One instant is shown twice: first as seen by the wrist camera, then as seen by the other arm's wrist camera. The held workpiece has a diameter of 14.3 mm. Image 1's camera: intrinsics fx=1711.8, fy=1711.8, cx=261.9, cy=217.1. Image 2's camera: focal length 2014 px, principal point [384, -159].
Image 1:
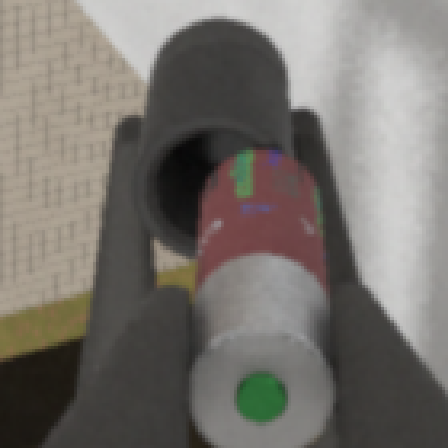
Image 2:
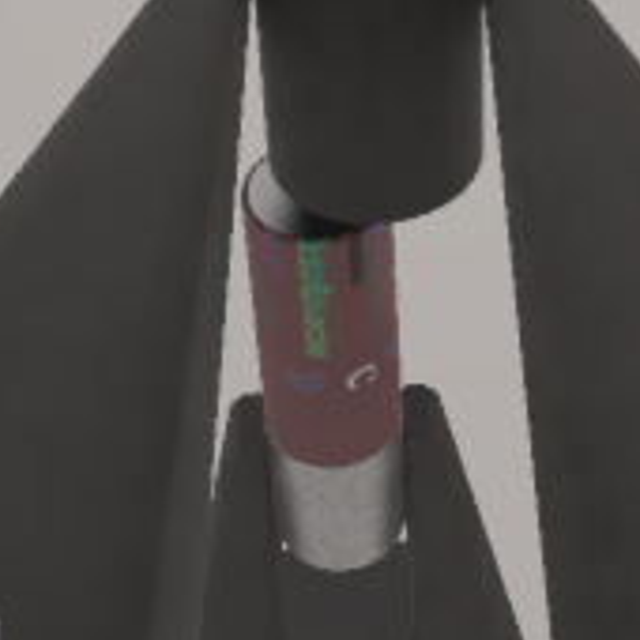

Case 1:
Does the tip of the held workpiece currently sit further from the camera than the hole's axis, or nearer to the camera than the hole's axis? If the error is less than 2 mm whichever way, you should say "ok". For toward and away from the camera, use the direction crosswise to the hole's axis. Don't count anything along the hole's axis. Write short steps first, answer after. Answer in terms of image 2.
Image 2: tip at [316, 188], hole at [375, 151]
Image 1: tip at [261, 204], hole at [214, 191]
Let g be the gap along the axis, d the offset away from image 2's camera, and s the offset to the right in image 2
s ≈ -5.8 mm
In image 2 it looks 3.2 mm out along the axis: 0.74 g - 0.67 d - 0.01 s = 3.2
In image 1 it looks 1.4 mm out along the axis: 0.39 g - 0.92 d + 0.05 s = 1.4
Solving: g = 4.2 mm, d = -0.1 mm
=> ok

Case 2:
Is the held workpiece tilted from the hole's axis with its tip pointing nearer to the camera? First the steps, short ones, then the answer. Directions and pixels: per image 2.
Tip at [316, 188]
50 mm back along its center line: [341, 514]
If it were straight, that would be at [339, 532]
The difference has a component of 17.3 px further from the camera
At about 7.65 px/mm, that's 17.3 / 7.65 = 2.3 mm
Its tail end leans asin(2.3 / 50) = 3° that way, so its tip points nearer to the camera
=> Yes

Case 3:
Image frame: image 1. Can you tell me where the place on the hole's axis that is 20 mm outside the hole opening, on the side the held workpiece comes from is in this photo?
[210, 260]

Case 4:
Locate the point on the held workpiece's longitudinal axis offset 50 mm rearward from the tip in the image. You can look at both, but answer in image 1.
[261, 395]

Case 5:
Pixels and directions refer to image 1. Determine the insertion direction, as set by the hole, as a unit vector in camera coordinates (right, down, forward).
[-0.01, -0.41, 0.91]

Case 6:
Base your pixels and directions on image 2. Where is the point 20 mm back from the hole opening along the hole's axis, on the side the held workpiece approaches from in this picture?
[382, 304]

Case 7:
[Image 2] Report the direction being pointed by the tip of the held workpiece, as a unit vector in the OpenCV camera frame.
[-0.04, -0.81, -0.58]

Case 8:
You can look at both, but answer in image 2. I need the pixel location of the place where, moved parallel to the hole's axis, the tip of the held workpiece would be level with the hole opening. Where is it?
[313, 155]

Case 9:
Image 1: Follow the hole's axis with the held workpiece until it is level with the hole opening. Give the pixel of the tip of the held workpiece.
[260, 191]

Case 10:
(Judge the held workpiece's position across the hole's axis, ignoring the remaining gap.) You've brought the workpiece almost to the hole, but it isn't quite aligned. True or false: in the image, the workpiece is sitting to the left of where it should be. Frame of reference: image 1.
False

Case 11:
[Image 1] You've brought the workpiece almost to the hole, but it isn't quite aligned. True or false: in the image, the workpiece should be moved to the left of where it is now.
True
